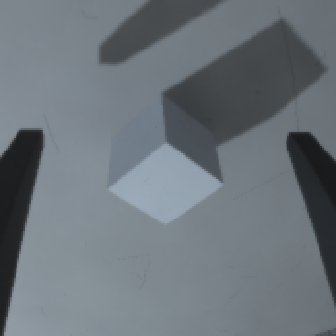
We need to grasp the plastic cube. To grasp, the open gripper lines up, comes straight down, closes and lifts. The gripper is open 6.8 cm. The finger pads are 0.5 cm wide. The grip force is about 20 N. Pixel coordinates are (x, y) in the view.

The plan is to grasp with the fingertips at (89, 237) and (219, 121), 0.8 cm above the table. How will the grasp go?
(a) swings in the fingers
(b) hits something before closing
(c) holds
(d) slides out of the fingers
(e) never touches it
c
